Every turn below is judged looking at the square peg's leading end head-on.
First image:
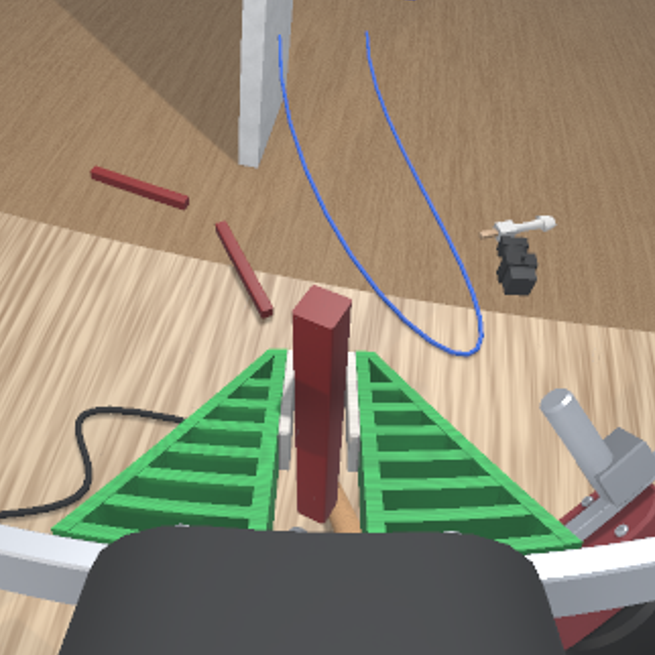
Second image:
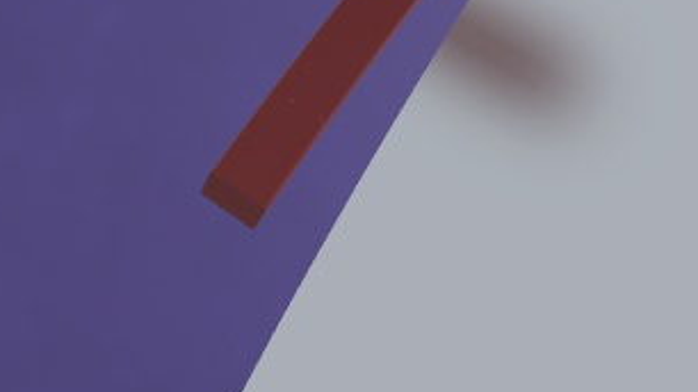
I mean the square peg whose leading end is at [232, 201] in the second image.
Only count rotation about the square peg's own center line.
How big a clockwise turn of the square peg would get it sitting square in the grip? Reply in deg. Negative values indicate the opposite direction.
+26.7
